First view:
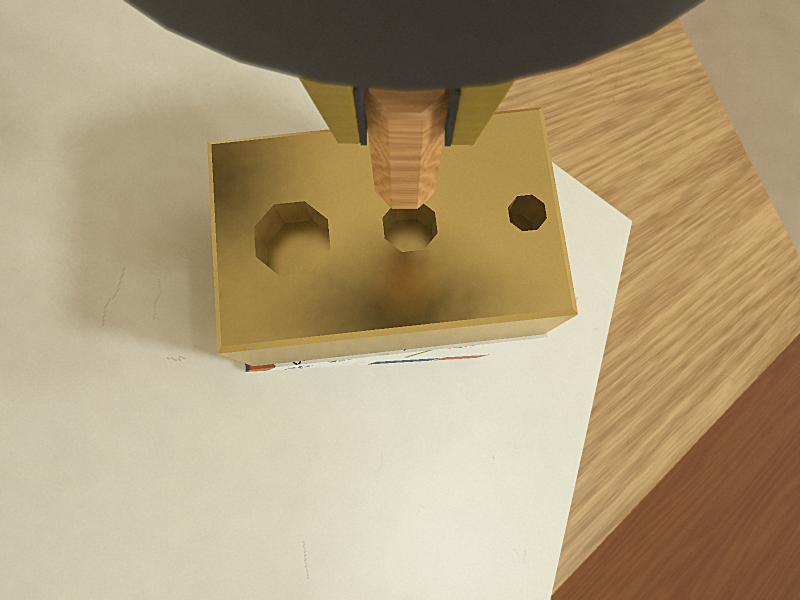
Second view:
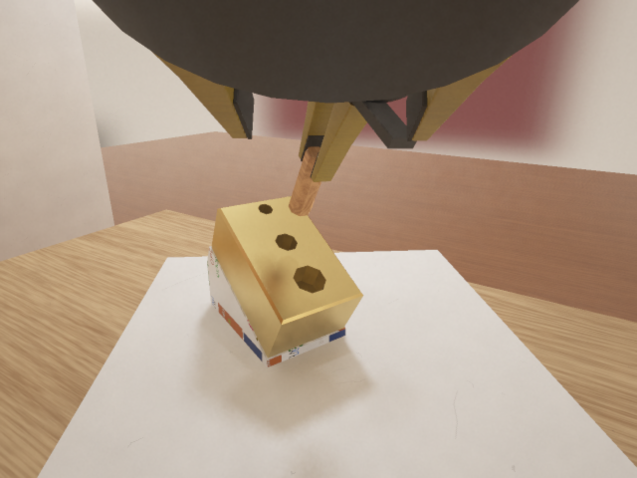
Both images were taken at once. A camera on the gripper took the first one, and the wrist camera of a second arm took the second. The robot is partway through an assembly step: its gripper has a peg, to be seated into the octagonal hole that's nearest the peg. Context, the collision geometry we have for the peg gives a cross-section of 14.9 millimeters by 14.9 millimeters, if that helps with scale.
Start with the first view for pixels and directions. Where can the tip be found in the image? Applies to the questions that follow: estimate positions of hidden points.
(405, 182)
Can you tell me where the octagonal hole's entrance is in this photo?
(409, 225)
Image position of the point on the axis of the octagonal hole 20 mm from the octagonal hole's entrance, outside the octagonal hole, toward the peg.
(410, 203)
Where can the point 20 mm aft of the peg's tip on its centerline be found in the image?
(405, 147)
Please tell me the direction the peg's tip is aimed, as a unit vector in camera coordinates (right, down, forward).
[0.01, 0.20, 0.98]
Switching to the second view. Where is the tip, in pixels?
(299, 209)
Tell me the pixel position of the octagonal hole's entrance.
(286, 242)
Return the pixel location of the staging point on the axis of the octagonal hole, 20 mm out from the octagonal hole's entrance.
(292, 223)
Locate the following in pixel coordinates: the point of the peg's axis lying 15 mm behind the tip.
(304, 193)
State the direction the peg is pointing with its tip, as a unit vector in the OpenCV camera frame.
[-0.29, 0.67, 0.69]
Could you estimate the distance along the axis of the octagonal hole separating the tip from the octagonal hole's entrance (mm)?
35.8
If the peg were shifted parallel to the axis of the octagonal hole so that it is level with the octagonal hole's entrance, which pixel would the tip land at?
(287, 243)
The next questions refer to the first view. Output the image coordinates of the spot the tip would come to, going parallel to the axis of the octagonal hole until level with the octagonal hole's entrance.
(404, 225)
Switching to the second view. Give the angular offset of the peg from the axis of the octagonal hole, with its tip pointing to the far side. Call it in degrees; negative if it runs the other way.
0
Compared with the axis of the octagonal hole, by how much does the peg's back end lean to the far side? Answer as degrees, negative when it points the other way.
0
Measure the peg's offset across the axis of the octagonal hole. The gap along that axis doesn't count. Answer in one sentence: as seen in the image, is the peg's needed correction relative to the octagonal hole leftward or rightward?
Its needed correction is leftward.
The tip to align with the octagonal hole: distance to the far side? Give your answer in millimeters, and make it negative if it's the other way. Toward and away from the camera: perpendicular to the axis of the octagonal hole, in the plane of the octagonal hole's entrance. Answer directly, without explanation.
1.3
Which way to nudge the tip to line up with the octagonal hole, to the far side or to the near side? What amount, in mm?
1.3 mm to the far side
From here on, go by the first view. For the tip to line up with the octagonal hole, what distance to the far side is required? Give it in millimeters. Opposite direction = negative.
0.2
